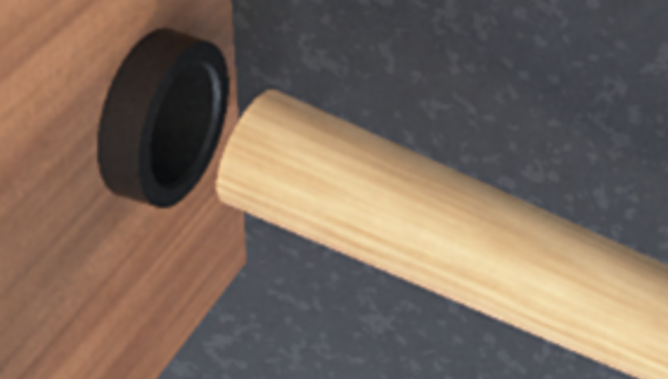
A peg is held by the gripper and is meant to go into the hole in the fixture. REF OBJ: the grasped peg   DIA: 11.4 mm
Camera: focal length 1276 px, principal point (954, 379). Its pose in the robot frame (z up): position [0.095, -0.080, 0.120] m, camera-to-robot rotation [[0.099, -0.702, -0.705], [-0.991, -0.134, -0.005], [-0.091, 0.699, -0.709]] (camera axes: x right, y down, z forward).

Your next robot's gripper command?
Tilt the peg's back end 6 deg toward the top of the picture and 3 deg toward the viewer, pivoting on its leading end. Move the peg 3.5 mm away from the viewer. Then guide it straight in.

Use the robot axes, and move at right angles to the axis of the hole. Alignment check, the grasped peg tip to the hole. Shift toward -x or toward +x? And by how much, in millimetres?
2.4 mm -x

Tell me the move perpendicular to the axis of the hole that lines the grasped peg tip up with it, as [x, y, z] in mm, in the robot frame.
[-2.4, 0.6, -2.5]

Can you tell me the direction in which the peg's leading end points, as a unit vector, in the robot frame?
[0.35, 0.94, -0.04]
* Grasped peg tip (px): (250, 146)
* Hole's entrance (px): (186, 125)
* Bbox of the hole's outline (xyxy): [152, 65, 217, 185]
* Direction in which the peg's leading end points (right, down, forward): [-0.89, -0.40, -0.22]
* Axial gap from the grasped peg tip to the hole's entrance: 7.1 mm
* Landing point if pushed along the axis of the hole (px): (170, 120)
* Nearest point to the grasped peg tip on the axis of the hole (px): (264, 150)
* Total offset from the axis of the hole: 3.5 mm
